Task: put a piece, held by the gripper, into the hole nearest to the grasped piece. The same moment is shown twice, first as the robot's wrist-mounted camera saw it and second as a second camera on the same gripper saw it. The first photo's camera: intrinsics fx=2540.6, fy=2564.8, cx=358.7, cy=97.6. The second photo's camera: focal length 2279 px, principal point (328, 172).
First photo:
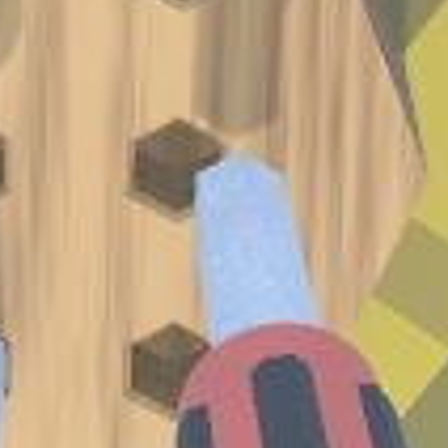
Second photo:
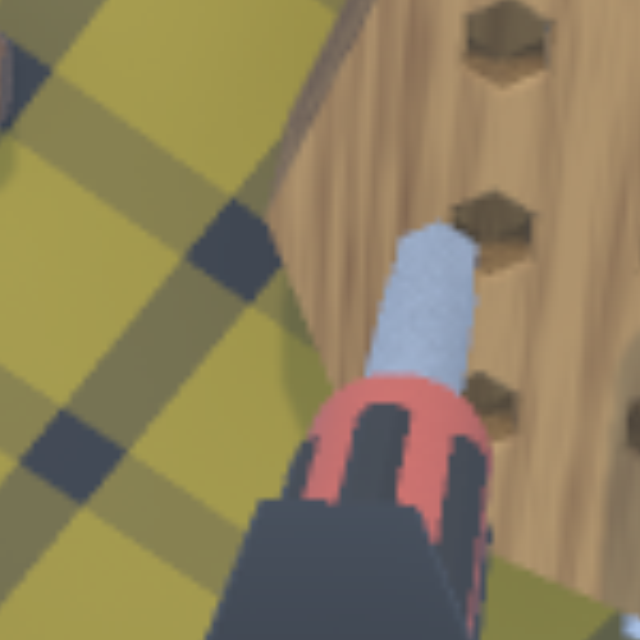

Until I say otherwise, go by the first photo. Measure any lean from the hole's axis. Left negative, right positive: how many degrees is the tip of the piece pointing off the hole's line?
-4°
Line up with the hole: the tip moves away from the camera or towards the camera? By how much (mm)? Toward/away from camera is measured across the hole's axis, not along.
0.0 mm
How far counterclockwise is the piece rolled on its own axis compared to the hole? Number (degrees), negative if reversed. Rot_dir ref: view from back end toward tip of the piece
0
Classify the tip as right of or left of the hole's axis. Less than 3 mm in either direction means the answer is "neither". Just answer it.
Right
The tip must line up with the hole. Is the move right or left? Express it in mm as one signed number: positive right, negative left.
-5.6
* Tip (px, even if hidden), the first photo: (237, 194)
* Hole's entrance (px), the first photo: (177, 169)
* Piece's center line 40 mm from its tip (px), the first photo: (277, 399)
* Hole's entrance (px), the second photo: (491, 237)
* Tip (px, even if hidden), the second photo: (437, 258)
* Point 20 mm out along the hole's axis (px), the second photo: (492, 317)
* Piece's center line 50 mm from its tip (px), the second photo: (391, 497)
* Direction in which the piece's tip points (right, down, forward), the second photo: [0.12, -0.37, 0.92]
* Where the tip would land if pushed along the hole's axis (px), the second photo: (438, 235)
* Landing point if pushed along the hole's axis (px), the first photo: (236, 168)
